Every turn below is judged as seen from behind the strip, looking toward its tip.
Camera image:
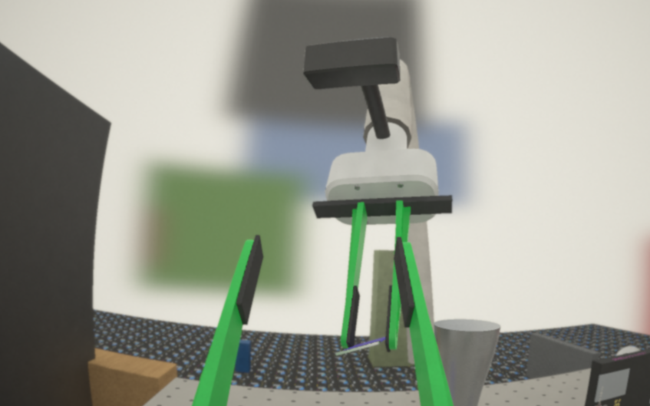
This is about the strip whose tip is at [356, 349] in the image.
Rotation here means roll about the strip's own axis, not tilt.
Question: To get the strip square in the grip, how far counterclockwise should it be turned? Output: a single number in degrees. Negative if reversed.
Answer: 17

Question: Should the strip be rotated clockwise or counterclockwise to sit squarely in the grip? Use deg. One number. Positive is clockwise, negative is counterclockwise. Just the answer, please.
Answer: -17
